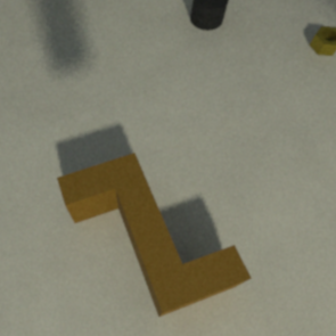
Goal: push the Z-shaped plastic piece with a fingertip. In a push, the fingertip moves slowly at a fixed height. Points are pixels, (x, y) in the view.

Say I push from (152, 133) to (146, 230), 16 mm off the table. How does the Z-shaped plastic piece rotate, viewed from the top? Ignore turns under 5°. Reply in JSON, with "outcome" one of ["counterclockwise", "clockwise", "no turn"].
{"outcome": "counterclockwise"}
